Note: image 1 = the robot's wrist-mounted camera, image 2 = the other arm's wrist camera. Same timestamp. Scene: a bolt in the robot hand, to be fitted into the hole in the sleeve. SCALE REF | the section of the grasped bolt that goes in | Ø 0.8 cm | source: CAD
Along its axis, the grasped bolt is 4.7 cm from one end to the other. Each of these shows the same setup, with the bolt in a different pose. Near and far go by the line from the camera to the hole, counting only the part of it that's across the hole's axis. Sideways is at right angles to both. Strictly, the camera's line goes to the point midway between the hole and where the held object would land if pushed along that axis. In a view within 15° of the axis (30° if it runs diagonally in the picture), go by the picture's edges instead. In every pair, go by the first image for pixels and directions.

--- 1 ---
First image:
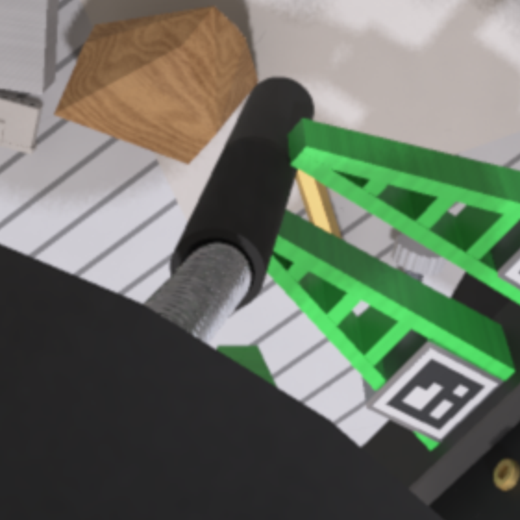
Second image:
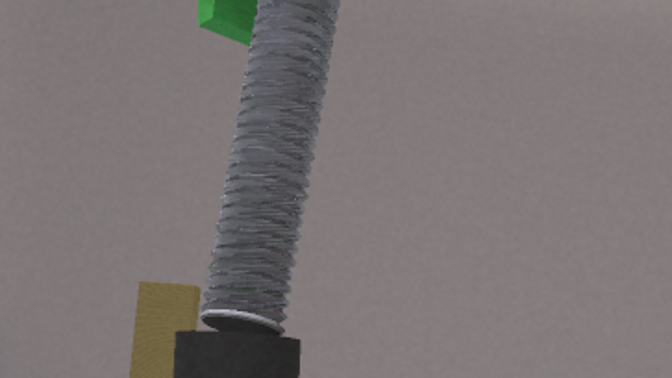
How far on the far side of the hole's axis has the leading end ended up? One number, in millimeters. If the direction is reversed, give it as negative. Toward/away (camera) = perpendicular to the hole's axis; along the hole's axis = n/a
-0.2
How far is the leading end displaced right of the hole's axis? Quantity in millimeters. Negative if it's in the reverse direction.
+0.3
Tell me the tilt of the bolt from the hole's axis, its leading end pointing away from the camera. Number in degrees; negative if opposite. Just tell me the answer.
+8

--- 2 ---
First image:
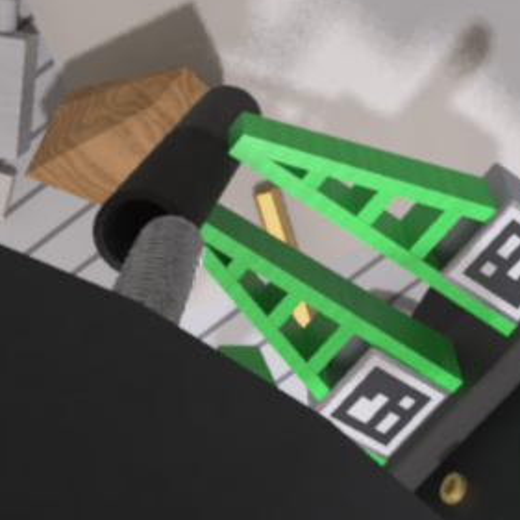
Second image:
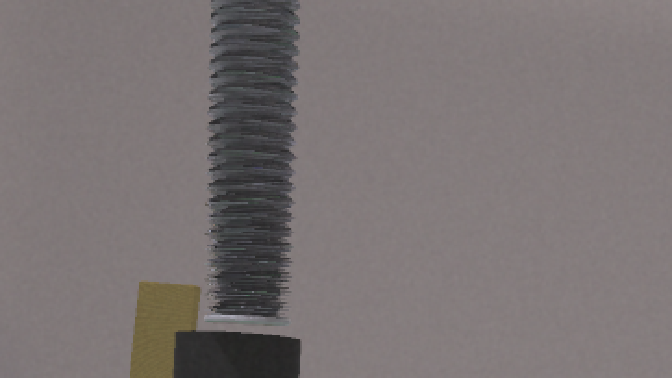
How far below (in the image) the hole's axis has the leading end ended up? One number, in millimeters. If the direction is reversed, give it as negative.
+1.1
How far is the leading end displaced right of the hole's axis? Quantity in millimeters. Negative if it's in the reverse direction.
+3.9
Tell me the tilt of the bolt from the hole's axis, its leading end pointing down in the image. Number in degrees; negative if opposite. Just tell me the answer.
-3
